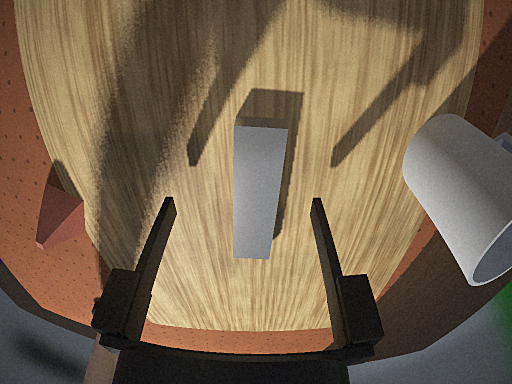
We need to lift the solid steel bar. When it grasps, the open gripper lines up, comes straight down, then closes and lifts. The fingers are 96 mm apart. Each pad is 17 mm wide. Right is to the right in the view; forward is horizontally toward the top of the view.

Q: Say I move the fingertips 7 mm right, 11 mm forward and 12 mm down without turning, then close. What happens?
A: It's held firmly, and lifts cleanly.

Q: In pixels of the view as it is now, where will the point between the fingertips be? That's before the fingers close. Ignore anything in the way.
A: (252, 181)

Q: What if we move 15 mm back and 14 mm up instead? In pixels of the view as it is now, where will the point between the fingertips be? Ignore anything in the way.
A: (242, 234)

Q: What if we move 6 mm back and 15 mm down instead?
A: (243, 198)

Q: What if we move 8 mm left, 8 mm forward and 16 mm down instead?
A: (232, 181)

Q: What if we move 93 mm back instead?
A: (246, 279)

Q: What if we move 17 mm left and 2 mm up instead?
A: (217, 207)

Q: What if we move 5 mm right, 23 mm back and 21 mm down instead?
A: (251, 210)
